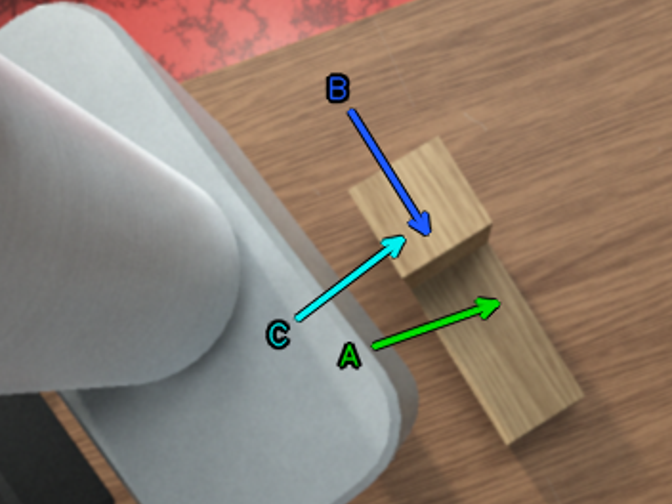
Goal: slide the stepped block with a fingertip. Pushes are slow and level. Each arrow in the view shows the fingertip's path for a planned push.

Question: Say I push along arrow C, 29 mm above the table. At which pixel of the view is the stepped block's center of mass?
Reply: (453, 271)

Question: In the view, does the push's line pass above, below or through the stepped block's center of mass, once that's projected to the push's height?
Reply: Above it

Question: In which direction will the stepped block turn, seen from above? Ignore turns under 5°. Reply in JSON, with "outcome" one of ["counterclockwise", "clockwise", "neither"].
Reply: {"outcome": "clockwise"}
